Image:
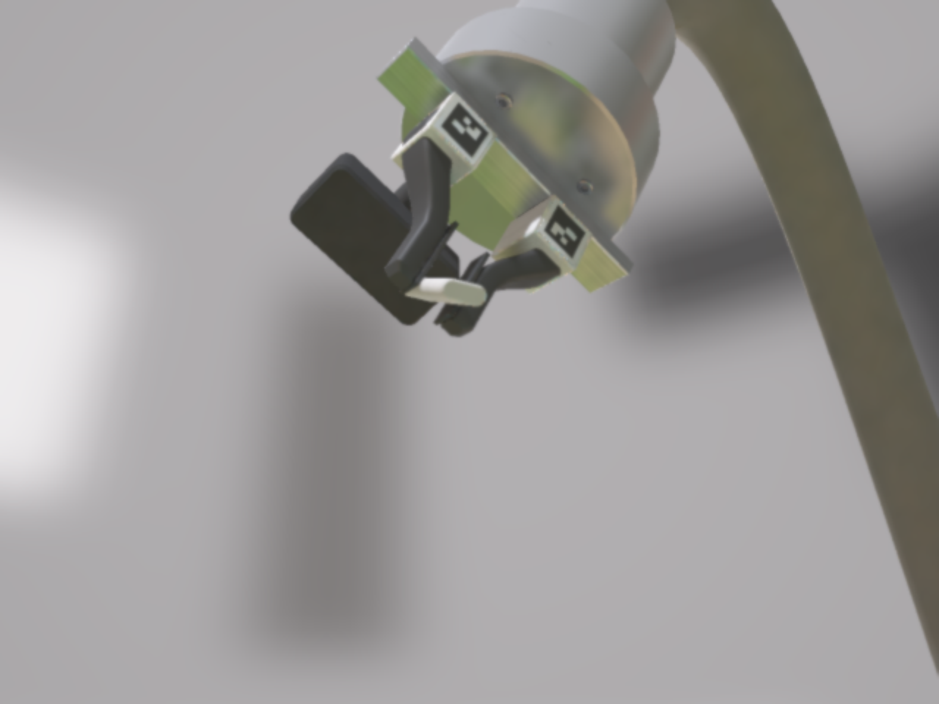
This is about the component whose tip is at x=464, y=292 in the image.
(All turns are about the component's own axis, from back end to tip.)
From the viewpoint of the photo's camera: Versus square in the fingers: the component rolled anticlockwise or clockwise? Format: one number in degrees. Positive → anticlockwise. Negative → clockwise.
+29
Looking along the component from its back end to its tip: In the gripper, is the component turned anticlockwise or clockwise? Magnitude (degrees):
Clockwise, 29°
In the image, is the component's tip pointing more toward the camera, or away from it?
Toward
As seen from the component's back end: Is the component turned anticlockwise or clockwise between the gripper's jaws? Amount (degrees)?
Clockwise, 29°
